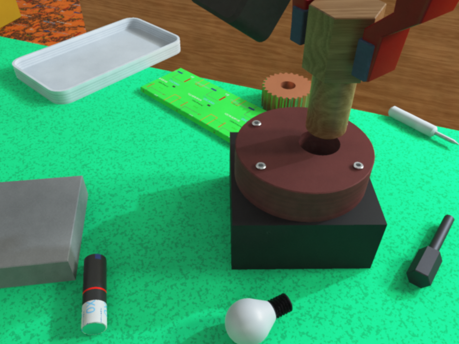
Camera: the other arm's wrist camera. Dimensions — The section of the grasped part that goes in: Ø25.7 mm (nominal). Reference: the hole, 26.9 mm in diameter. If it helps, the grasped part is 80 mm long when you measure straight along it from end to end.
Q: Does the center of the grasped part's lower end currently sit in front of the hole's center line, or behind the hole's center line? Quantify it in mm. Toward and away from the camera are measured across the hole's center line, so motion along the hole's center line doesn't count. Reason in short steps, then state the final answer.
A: Leading end at (325, 128), hole at (319, 142)
Gap along the axis ≈ 9.6 mm
Pushed straight in, it lands at (323, 140)
Its miss has a component of 2.3 px away from the viewer
Scale that way ≈ 0.92 px/mm
Offset = 2.3 / 0.92 = 2.5 mm
Answer: Behind, 2.5 mm
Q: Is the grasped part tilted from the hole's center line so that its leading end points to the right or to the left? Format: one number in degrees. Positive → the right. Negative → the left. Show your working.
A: Leading end at (325, 128)
50 mm back along its center line: (338, 57)
If it were straight, that would be at (339, 55)
The difference has a component of 1.1 px to the left
At about 1.83 px/mm, that's 1.1 / 1.83 = 0.6 mm
Its tail end leans asin(0.6 / 50) = 1° that way, so its leading end points to the right
Answer: 1
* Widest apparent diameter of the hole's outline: 42 px
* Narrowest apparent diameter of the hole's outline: 25 px
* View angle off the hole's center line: 53 degrees
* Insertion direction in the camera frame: [-0.01, 0.73, 0.68]
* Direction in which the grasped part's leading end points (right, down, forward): [0.01, 0.71, 0.70]
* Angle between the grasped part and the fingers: 0 degrees
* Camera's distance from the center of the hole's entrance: 28.8 cm
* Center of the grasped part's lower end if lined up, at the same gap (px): (321, 130)
